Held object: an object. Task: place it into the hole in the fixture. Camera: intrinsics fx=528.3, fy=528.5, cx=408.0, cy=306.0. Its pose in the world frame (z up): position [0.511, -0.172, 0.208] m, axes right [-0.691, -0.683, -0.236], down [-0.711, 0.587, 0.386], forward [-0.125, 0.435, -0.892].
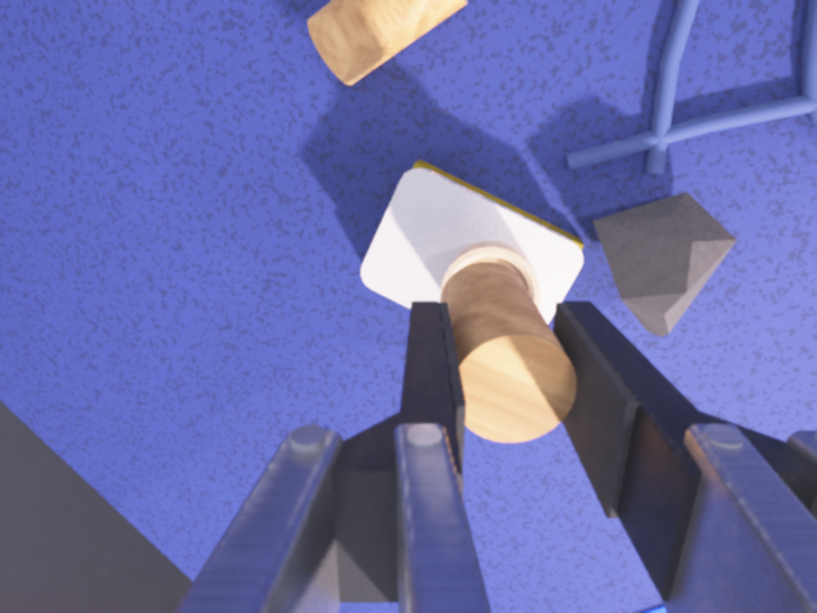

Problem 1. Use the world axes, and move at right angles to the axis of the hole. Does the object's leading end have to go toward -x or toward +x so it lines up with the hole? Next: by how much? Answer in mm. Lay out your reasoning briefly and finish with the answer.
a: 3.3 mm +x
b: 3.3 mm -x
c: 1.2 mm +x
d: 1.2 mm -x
Move to the right ≈ 1.6 mm, along [-0.69, -0.72, -0.08]
Move toward the bottom of the picture ≈ 3.1 mm, along [-0.72, 0.67, 0.16]
x: 1.6 × -0.69 + 3.1 × -0.72 = -3.3 mm
Answer: b
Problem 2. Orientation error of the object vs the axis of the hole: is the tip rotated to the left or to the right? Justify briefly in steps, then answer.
Tip at [483, 303]
30 mm back along its center line: [500, 351]
If it were straight, that would be at [479, 333]
The difference has a component of 21.0 px to the right
At about 4.35 px/mm, that's 21.0 / 4.35 = 4.8 mm
Its tail end leans asin(4.8 / 30) = 9° that way, so its tip points to the left
Answer: Left
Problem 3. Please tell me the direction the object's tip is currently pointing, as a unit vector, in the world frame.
[0.15, 0.18, -0.97]
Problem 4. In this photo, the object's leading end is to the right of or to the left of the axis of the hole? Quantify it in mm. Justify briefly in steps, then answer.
Tip at [483, 303], hole at [489, 296]
Gap along the axis ≈ 23.3 mm
Pushed straight in, it lands at [485, 287]
Its miss has a component of 5.0 px to the left
Scale that way ≈ 3.07 px/mm
Offset = 5.0 / 3.07 = 1.6 mm
Answer: Left, 1.6 mm
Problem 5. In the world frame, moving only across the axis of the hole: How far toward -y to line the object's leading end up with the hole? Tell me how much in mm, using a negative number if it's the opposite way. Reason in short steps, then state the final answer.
Move to the right ≈ 1.6 mm, along [-0.69, -0.72, -0.08]
Move toward the bottom of the picture ≈ 3.1 mm, along [-0.72, 0.67, 0.16]
y: 1.6 × -0.72 + 3.1 × 0.67 = 0.9 mm
Answer: -0.9
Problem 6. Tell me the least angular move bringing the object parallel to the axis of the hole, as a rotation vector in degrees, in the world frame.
[-1, 12, 2]
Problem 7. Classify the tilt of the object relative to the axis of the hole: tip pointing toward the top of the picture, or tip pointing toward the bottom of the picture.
Up
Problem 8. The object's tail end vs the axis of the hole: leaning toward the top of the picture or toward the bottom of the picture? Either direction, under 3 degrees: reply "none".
Down
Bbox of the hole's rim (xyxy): [450, 257, 529, 333]
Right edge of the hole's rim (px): [529, 297]
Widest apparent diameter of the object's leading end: 88 px
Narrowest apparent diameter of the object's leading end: 80 px
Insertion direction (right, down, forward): [0.16, -0.24, 0.96]
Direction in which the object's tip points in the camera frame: [0.00, -0.38, 0.93]
